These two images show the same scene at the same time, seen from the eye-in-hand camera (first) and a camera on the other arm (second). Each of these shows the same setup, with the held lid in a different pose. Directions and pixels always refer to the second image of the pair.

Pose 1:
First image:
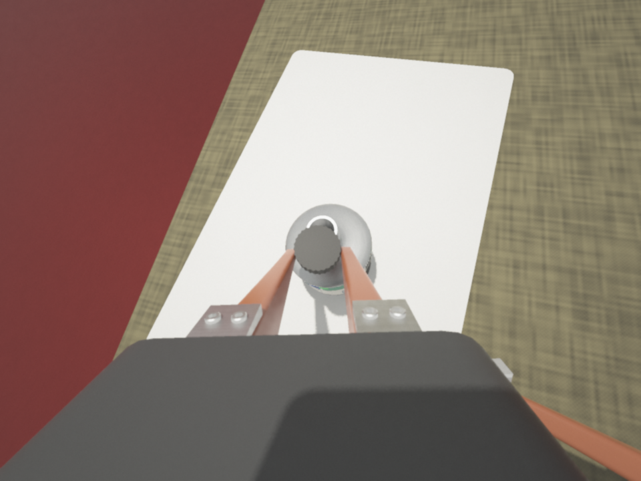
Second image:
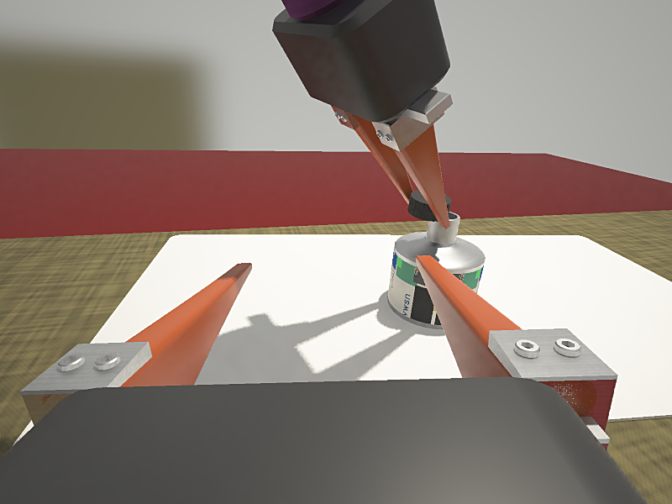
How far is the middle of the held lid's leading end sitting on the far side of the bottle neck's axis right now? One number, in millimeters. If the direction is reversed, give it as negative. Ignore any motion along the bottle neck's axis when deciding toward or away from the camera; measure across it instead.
-10.7
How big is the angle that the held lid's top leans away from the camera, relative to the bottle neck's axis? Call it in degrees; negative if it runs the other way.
-6
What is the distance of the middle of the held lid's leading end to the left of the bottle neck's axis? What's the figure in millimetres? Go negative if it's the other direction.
+12.9
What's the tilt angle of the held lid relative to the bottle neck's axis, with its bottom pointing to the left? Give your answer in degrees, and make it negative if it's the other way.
+3
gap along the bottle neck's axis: 3.4 mm

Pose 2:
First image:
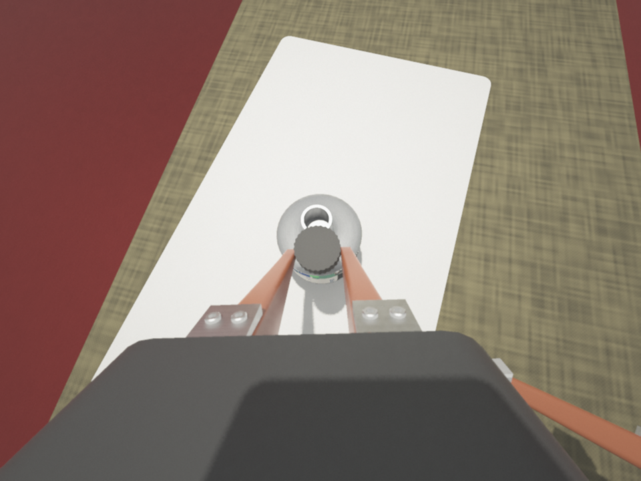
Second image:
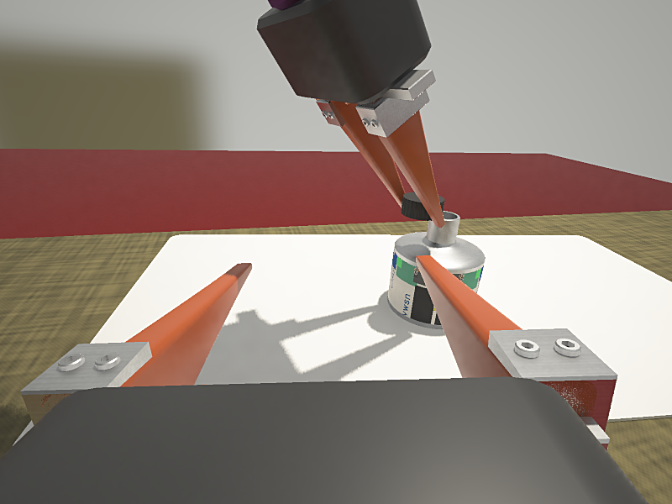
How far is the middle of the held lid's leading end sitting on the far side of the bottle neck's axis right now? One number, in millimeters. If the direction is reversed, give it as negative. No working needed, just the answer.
-19.0
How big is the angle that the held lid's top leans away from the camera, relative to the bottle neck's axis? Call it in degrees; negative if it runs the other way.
+1
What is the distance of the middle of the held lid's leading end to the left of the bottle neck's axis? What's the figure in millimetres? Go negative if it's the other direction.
+17.0
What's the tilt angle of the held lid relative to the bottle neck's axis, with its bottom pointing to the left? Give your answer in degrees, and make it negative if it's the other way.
-1
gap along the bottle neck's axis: 4.3 mm
